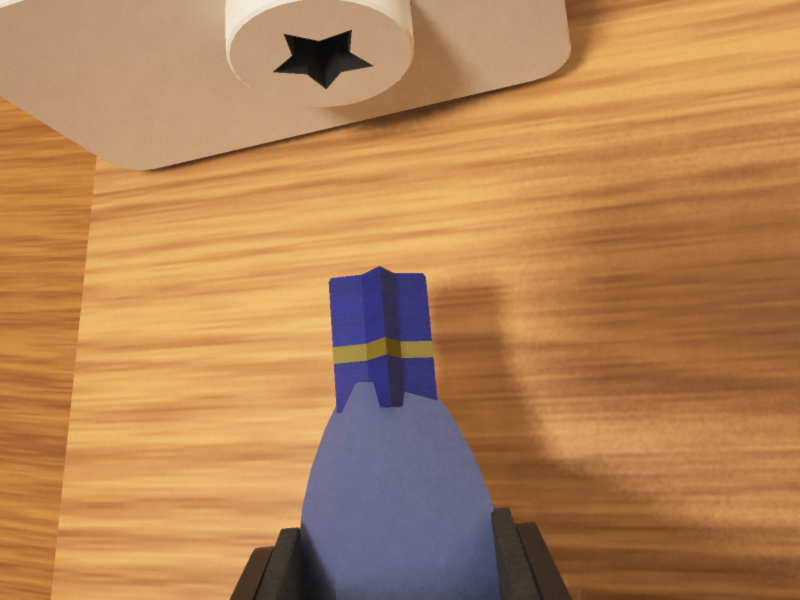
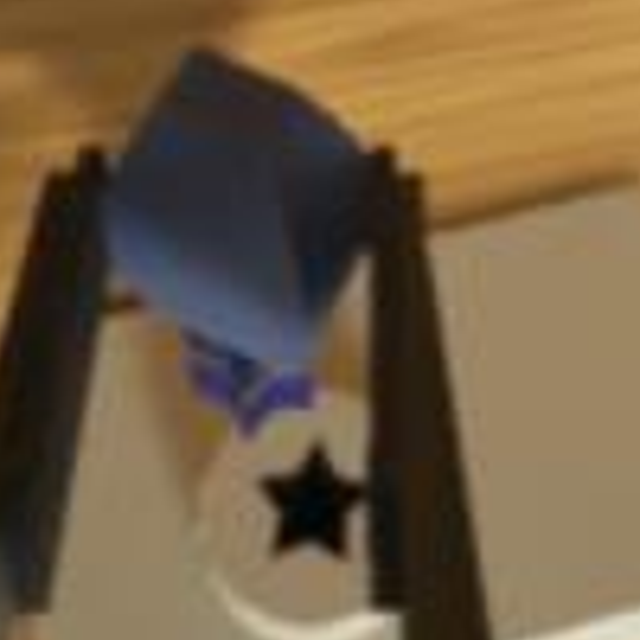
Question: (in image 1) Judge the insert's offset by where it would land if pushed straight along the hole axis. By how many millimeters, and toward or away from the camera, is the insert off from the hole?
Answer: 2 mm away from the camera.
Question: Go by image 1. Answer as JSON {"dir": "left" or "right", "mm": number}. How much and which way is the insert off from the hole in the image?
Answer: {"dir": "right", "mm": 5}
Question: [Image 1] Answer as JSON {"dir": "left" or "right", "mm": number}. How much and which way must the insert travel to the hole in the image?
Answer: {"dir": "left", "mm": 5}
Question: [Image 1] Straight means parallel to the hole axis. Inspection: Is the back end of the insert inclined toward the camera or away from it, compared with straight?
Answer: The back end is inclined 2° away from the camera.
